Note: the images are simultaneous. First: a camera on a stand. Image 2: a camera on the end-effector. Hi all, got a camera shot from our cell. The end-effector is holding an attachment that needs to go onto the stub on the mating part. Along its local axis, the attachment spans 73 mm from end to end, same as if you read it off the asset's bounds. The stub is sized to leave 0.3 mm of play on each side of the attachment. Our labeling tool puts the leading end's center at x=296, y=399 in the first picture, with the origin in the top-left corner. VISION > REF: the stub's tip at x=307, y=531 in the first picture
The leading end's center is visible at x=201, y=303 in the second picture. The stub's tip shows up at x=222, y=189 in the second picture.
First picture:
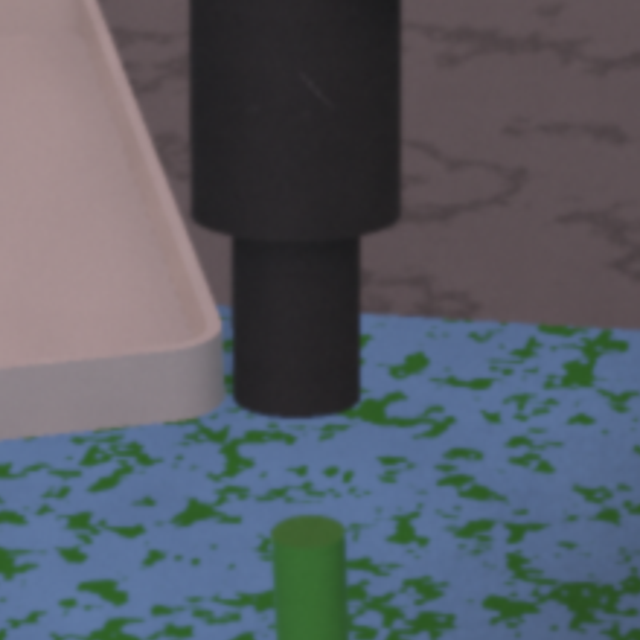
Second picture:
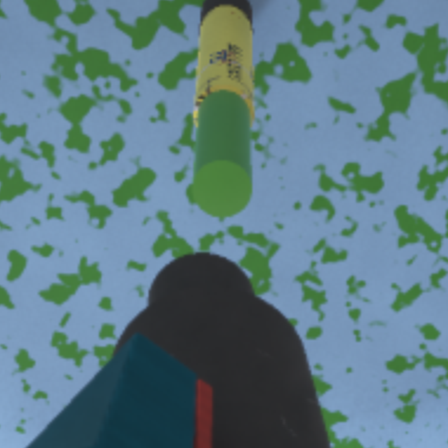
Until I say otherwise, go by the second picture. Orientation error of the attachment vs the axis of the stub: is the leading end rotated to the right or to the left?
left

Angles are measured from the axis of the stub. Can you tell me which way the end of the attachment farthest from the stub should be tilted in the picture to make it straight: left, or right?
Left

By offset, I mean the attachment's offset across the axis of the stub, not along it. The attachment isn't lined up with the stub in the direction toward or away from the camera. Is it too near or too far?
Too far

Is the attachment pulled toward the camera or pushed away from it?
pushed

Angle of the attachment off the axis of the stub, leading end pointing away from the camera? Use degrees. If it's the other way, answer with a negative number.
+6

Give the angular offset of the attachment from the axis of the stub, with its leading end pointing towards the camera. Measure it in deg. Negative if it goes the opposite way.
-6

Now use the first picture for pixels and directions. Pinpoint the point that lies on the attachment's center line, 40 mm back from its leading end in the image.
x=295, y=39

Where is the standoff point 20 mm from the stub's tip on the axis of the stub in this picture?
x=300, y=367

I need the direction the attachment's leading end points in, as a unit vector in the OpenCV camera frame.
[0.01, 0.99, 0.17]

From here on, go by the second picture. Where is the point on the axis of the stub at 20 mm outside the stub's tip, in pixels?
x=220, y=259

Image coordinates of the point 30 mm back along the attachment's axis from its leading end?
x=213, y=420

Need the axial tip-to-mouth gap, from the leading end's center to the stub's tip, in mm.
19 mm

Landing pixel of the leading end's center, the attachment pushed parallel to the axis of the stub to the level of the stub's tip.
x=204, y=233

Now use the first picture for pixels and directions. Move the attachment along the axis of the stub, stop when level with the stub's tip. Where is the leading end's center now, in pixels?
x=304, y=560

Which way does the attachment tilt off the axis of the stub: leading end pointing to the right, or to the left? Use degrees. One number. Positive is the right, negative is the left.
-2
